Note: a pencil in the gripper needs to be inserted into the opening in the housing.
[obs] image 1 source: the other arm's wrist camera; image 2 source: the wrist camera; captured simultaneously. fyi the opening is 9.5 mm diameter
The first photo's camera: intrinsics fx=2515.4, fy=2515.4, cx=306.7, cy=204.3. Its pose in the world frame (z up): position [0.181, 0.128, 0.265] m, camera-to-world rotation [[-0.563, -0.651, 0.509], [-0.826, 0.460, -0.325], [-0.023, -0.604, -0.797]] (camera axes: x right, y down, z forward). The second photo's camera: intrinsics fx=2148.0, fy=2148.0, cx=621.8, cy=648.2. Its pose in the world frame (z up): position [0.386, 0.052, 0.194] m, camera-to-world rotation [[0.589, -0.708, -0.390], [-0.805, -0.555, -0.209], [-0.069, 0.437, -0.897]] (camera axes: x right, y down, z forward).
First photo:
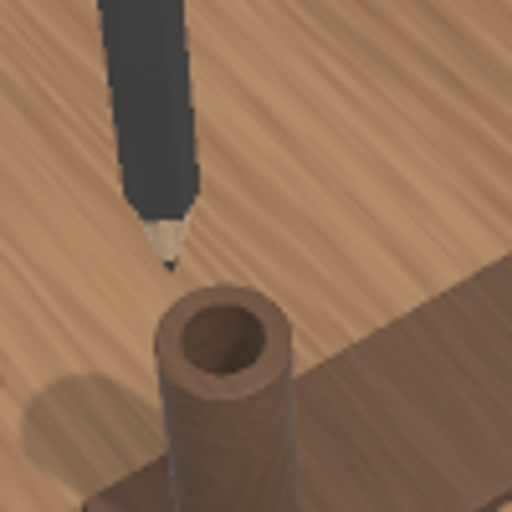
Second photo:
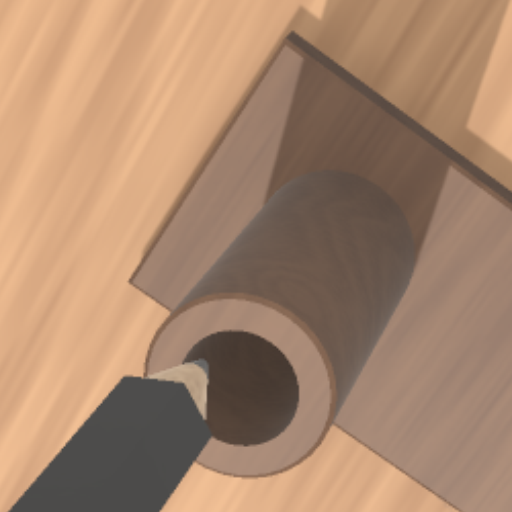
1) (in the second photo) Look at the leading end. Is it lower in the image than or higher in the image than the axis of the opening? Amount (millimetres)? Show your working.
Leading end at (202, 364), opening at (238, 388)
Gap along the axis ≈ 10.4 mm
Pushed straight in, it lands at (235, 321)
Its miss has a component of 67.8 px up in the image
Scale that way ≈ 12.4 px/mm
Offset = 67.8 / 12.4 = 5.5 mm
Final answer: Higher, 5.5 mm
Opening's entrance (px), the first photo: (222, 339)
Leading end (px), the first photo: (170, 269)
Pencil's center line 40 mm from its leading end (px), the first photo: (142, 22)
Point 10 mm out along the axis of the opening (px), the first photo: (218, 286)
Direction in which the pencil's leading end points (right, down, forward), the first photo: [0.02, 0.60, 0.80]
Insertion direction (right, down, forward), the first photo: [0.02, 0.60, 0.80]
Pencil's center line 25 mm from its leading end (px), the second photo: (104, 492)
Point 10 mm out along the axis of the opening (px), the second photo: (208, 433)
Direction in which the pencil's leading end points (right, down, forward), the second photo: [0.07, -0.44, 0.90]
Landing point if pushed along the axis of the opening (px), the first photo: (177, 324)
